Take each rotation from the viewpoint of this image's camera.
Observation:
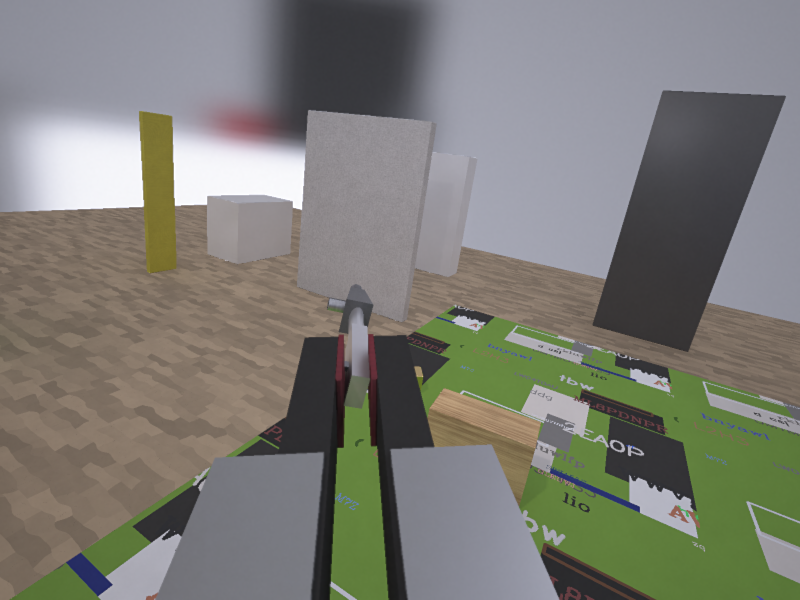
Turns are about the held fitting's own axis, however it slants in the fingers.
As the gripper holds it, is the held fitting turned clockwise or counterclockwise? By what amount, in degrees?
Clockwise, 13 degrees
